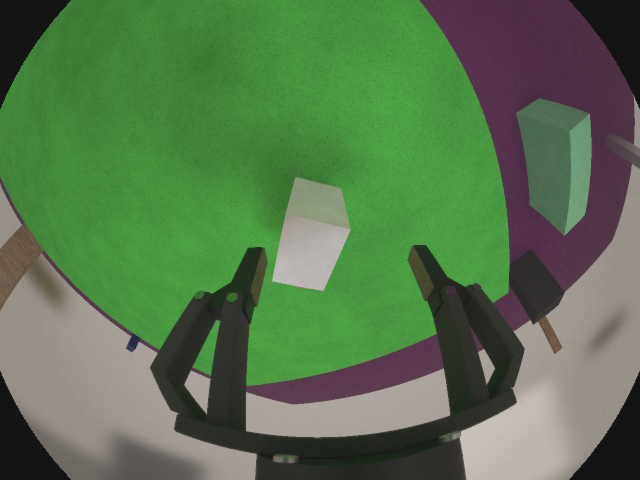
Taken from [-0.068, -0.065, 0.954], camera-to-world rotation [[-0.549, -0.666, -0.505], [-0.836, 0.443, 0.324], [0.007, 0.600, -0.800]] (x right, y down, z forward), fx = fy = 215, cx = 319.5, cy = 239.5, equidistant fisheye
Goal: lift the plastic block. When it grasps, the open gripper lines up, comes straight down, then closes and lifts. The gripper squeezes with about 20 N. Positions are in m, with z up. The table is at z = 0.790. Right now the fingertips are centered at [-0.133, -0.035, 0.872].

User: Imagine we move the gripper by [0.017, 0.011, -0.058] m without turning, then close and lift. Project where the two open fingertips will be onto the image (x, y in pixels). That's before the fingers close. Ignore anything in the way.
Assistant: [256, 193] and [360, 191]

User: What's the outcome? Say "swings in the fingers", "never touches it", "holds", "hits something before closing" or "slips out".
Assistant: slips out

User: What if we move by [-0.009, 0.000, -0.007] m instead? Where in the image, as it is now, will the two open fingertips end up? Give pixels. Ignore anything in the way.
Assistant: [279, 256] and [409, 254]

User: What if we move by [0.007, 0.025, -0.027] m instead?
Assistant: [240, 236] and [356, 234]

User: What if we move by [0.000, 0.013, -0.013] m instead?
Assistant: [254, 249] and [381, 248]

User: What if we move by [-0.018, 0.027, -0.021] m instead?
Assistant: [261, 267] and [371, 266]
